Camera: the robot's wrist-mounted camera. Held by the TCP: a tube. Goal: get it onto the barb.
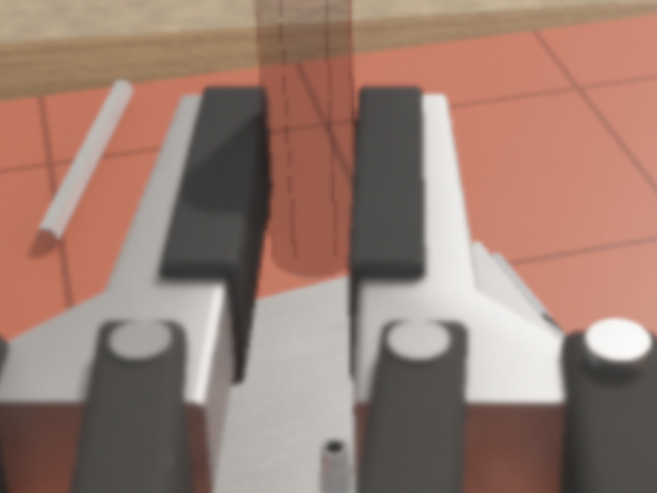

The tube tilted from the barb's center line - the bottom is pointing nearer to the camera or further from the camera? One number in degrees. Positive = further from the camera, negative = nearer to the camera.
-3
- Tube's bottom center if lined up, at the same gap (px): (328, 261)

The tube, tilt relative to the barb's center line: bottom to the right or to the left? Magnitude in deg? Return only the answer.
0 deg
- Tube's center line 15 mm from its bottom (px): (309, 127)
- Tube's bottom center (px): (315, 255)

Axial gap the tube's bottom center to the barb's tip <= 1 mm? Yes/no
No
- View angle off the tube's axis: 57 deg
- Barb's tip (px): (334, 447)

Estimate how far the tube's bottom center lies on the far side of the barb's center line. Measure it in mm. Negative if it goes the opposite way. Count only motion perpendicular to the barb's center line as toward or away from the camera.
1.2
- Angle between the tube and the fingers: 92 deg
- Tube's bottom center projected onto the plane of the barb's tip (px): (322, 440)
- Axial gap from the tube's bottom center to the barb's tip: 25.8 mm
